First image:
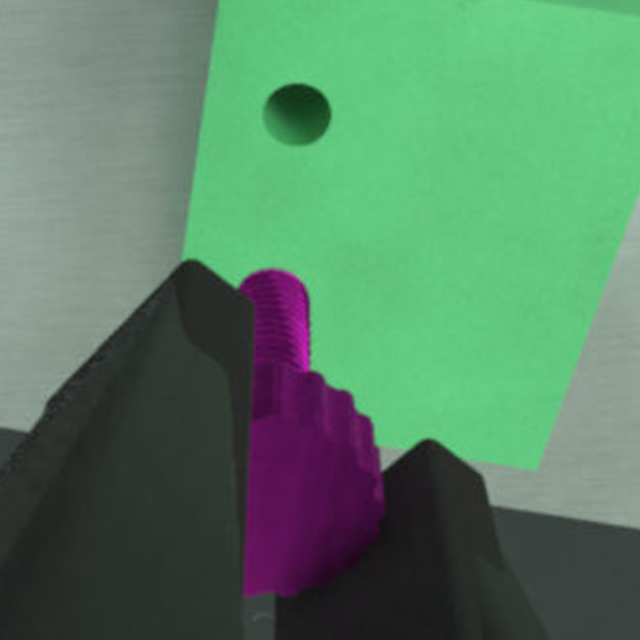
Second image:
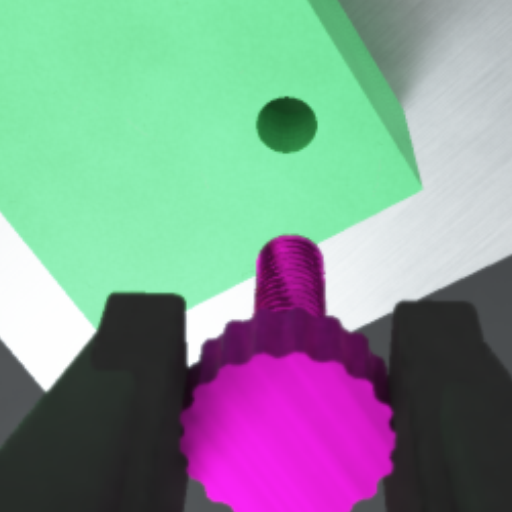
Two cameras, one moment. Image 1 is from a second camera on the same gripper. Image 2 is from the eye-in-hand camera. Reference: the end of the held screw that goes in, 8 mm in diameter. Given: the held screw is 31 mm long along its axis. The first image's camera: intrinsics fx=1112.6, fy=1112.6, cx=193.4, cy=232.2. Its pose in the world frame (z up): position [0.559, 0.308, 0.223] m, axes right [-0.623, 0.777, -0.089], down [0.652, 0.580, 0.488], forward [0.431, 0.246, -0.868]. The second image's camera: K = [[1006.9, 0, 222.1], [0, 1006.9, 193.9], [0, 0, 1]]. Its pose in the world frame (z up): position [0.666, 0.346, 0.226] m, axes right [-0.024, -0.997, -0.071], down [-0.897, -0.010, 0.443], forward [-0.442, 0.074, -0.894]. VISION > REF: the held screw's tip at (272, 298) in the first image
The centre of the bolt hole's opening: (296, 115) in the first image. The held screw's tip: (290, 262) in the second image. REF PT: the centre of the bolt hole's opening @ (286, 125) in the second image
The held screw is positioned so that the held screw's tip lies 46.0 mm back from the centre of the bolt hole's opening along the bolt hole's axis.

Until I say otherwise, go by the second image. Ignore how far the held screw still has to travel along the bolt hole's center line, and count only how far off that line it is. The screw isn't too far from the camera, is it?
No, it isn't.

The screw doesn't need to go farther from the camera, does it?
Yes, it does.

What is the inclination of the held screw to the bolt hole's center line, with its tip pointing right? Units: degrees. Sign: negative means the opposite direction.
0
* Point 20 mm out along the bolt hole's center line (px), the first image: (295, 179)
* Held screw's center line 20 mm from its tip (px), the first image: (266, 421)
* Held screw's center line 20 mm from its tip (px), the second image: (288, 366)
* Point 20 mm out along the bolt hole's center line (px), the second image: (284, 180)
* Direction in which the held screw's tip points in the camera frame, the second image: [0.07, -0.45, 0.89]
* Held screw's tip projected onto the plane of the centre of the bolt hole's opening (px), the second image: (293, 113)
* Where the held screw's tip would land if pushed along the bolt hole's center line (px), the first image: (281, 120)

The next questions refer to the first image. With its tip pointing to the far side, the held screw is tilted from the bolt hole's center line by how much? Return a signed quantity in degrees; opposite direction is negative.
0

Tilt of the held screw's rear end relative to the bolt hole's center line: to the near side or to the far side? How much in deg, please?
0 degrees
